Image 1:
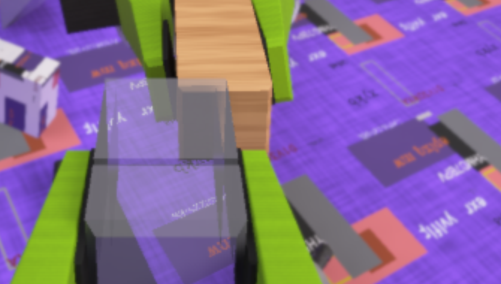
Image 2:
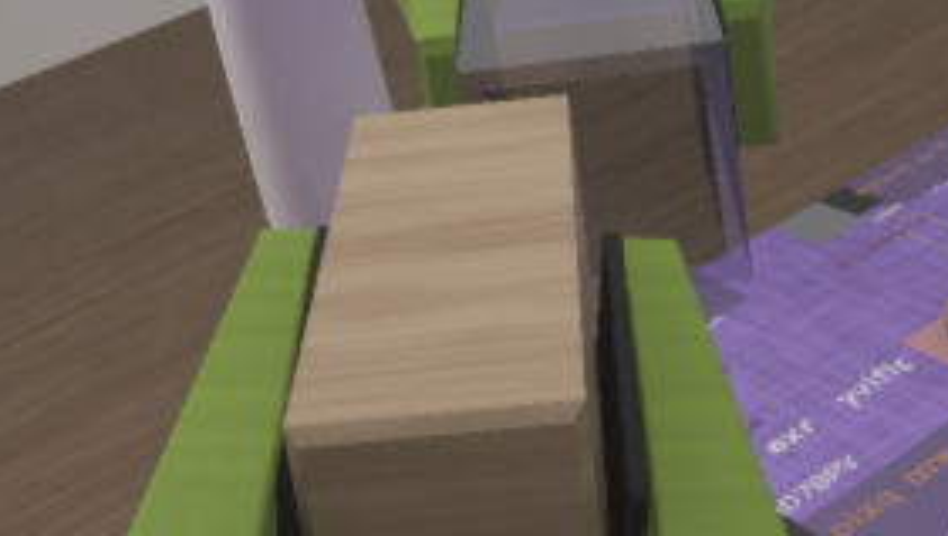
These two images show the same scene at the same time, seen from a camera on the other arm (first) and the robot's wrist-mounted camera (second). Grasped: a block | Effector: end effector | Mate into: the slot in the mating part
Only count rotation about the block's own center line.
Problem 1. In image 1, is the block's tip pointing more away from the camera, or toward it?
toward
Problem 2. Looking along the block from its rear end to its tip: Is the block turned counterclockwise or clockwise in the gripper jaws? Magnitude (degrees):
counterclockwise, 9 degrees
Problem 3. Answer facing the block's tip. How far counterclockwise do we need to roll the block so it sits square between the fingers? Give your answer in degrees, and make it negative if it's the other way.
9
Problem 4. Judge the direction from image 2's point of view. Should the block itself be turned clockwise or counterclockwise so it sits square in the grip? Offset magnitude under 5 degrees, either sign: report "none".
clockwise
